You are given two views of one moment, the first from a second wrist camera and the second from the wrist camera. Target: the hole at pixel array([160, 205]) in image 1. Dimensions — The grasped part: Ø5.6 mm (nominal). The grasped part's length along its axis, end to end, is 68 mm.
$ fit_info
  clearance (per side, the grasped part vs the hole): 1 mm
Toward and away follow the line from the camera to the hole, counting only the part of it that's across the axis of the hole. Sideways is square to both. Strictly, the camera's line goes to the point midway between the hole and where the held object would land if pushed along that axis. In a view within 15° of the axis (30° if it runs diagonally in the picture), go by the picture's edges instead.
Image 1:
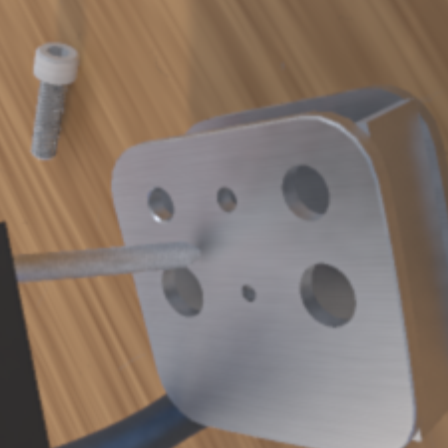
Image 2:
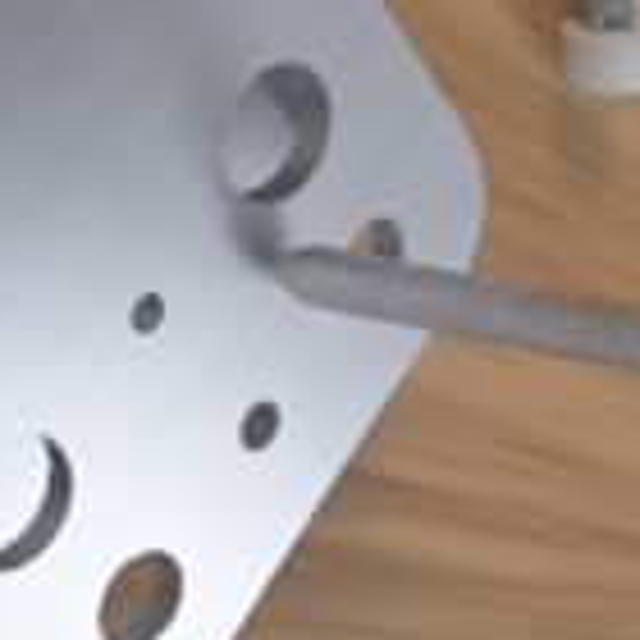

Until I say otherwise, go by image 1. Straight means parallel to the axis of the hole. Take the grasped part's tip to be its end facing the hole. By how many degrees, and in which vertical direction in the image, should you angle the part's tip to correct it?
18° up
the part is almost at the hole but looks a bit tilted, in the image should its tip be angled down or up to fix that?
its tip should be angled up.
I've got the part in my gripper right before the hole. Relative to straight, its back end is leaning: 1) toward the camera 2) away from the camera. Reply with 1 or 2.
2
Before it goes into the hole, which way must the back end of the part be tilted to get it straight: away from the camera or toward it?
The back end must be tilted 13° toward the camera.
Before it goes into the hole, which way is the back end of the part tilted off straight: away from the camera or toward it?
The back end is tilted 13° away from the camera.
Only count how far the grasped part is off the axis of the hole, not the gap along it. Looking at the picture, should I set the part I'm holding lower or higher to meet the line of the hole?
higher
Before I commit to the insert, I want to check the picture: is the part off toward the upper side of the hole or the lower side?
It's off toward the lower side in the picture.
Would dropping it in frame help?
No
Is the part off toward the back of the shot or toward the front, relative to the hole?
Toward the front
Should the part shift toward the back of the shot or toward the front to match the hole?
Toward the back
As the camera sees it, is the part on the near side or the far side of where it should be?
the near side
